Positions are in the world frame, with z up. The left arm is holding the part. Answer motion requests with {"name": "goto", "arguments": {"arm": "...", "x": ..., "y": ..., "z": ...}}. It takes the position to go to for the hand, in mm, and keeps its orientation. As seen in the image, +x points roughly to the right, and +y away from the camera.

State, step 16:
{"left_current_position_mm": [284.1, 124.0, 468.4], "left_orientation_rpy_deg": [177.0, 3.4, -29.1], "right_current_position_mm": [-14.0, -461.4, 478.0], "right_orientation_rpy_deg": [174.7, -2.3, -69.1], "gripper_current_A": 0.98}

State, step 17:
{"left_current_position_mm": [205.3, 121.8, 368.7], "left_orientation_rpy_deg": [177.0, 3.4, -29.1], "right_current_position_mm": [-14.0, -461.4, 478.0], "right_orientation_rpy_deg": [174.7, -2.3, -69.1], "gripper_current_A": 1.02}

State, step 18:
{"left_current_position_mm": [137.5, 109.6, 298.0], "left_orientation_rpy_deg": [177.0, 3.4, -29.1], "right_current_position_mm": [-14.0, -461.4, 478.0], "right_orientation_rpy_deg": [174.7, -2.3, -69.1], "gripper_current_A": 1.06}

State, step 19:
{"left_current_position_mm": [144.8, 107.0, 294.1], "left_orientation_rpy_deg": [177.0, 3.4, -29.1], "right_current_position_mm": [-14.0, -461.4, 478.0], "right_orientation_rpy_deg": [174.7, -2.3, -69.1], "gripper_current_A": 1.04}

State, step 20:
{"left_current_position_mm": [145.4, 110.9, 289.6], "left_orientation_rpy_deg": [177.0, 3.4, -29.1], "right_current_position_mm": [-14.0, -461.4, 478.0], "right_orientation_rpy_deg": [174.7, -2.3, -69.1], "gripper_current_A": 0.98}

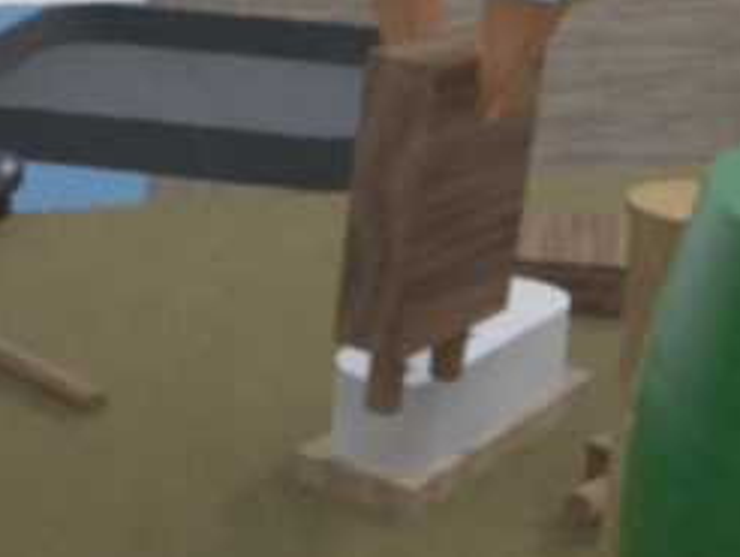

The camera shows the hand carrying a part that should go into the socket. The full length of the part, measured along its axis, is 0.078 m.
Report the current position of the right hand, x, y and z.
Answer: [-14.0, -461.4, 478.0]
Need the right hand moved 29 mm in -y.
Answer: {"name": "goto", "arguments": {"arm": "right", "x": -14.0, "y": -490.4, "z": 478.0}}
